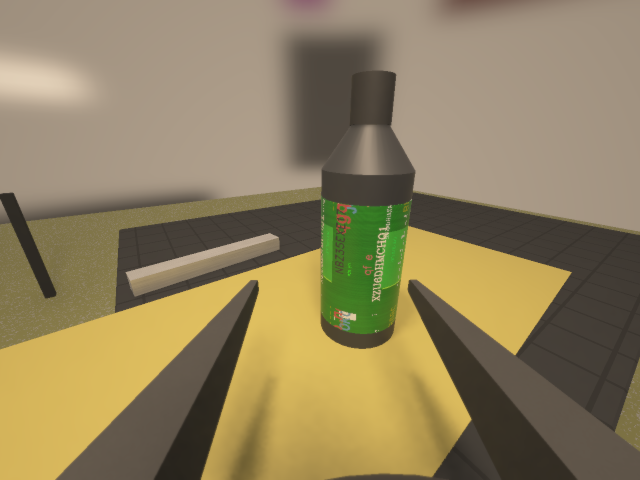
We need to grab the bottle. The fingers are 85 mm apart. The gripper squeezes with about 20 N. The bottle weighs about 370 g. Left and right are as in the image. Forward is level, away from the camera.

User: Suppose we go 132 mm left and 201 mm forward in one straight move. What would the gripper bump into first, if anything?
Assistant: The bottle
